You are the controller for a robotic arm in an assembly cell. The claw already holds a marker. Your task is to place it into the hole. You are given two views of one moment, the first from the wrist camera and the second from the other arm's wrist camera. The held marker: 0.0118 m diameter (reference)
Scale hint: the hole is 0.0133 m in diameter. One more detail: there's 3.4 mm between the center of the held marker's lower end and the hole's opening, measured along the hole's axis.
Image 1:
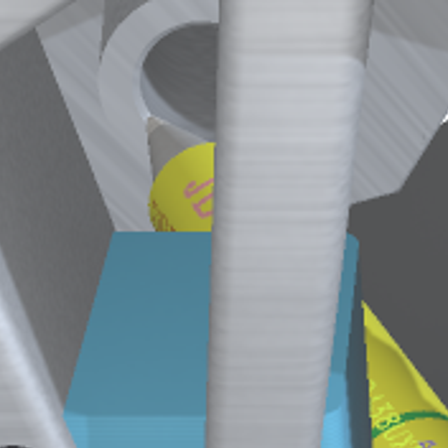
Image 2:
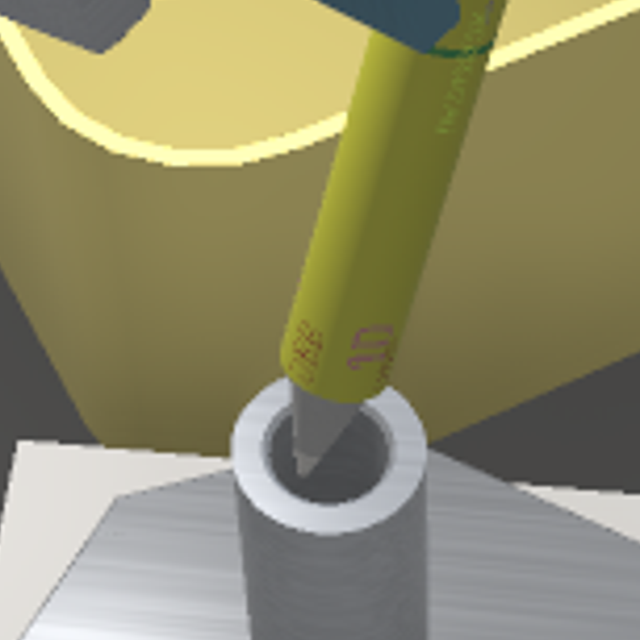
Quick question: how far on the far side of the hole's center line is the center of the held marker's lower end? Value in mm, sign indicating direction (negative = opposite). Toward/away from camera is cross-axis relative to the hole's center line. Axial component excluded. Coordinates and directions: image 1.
2.2
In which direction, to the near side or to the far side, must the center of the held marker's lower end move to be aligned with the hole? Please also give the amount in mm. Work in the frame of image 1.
2.2 mm to the near side
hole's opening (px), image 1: (205, 88)
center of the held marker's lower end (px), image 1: (151, 121)
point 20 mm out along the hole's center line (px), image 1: (205, 192)
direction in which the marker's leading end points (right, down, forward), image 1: [-0.46, -0.63, 0.63]
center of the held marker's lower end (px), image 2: (302, 472)
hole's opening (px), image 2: (328, 449)
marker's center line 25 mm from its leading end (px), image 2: (354, 299)
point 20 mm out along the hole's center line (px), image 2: (322, 345)
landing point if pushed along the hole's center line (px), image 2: (303, 488)
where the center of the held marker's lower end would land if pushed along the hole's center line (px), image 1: (152, 104)
